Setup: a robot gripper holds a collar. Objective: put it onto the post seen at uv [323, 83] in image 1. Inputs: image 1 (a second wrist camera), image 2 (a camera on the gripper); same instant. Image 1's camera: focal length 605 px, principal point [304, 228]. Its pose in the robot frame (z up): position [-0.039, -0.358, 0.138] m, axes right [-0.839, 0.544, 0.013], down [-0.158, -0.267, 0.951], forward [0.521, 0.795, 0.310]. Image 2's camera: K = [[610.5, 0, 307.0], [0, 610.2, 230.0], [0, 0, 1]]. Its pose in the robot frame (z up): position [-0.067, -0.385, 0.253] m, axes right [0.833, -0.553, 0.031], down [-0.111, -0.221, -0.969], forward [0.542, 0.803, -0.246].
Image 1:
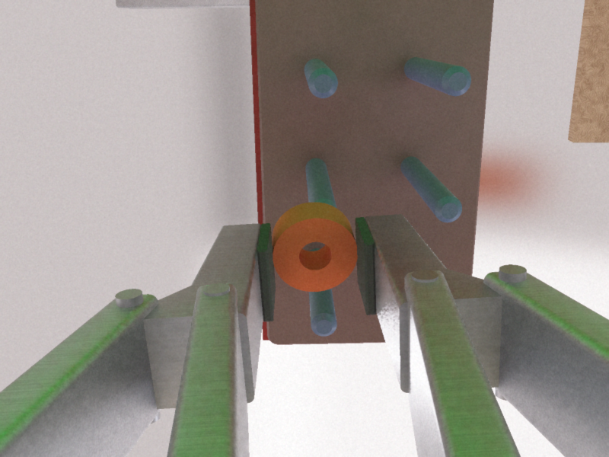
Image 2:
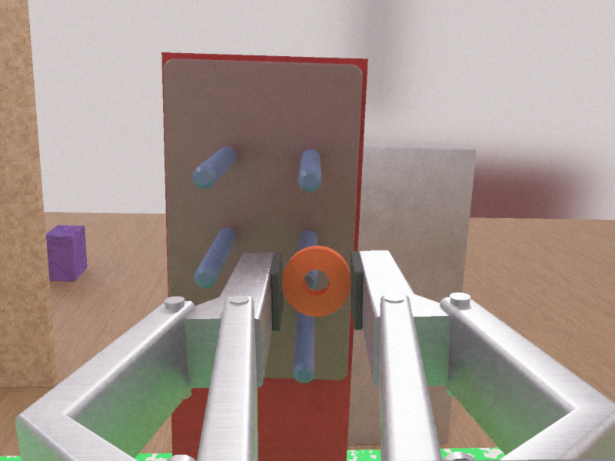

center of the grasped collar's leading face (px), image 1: [312, 238]
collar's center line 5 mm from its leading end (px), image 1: [313, 247]
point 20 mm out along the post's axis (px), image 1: [327, 91]
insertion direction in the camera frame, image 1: [-0.02, -0.31, 0.95]
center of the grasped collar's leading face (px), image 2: [317, 278]
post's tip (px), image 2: [303, 375]
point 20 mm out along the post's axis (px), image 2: [302, 405]
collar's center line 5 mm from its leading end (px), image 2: [316, 280]
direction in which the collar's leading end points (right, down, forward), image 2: [0.05, -0.07, 1.00]
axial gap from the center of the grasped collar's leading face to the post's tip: 8.0 mm
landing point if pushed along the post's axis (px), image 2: [317, 270]
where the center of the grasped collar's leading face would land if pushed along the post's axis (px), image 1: [311, 228]

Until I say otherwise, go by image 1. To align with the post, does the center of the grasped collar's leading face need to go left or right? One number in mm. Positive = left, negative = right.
-2.9

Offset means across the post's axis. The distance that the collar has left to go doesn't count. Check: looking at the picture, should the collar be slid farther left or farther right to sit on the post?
Farther right

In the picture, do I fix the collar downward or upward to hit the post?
Fix it upward in the picture.

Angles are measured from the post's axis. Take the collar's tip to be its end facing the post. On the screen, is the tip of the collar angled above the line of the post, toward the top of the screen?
Yes

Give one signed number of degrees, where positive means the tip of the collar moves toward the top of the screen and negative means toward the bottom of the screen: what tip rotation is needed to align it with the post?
-10

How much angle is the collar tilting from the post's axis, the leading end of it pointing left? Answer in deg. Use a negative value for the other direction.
+3

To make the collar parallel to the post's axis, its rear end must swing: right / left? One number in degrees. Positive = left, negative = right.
+3

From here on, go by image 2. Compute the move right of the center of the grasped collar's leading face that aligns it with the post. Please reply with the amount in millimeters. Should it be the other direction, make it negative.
-4.2

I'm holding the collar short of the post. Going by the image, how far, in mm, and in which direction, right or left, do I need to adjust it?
4.2 mm, left
